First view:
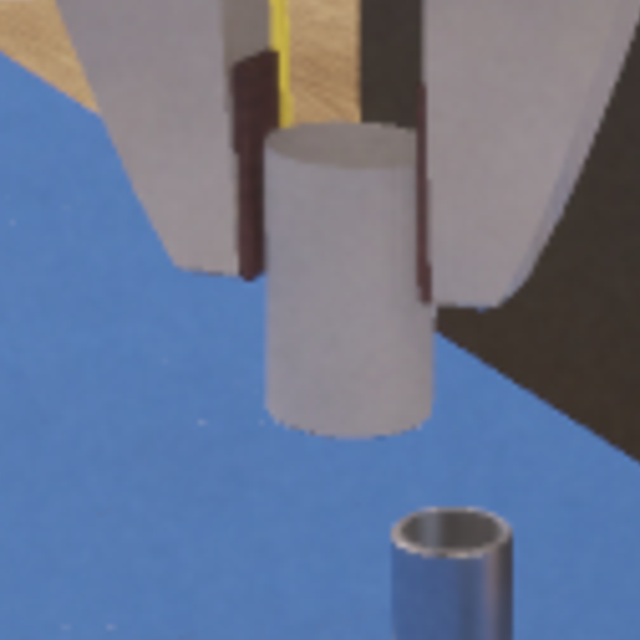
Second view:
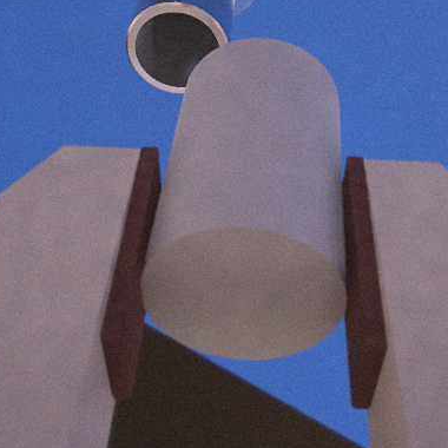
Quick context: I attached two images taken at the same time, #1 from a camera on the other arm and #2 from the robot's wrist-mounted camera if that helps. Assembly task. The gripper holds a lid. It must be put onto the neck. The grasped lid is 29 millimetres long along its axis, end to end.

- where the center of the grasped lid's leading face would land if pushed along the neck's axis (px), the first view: [352, 521]
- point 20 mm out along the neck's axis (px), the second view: [158, 146]
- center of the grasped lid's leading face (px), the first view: [349, 408]
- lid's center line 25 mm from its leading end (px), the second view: [246, 265]
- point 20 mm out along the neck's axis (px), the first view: [451, 358]
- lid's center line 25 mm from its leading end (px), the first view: [352, 182]
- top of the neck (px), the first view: [452, 529]
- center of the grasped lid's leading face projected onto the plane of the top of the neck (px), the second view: [263, 45]

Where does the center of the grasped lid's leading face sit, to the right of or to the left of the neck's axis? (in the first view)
left
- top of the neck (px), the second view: [177, 51]
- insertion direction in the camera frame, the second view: [0.02, -0.71, 0.71]
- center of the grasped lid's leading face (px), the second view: [261, 105]

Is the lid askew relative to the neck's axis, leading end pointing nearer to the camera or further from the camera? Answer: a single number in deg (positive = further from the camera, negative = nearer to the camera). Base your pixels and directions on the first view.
+1
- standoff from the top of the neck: 13 mm

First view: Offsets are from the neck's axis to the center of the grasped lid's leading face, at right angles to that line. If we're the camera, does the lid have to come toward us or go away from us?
toward us
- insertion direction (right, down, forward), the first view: [-0.05, 0.90, 0.43]

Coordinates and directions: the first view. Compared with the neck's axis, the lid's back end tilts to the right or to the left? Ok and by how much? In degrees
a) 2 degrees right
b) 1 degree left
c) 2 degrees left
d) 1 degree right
a

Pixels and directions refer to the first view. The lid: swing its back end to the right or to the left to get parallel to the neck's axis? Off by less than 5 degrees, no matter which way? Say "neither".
neither
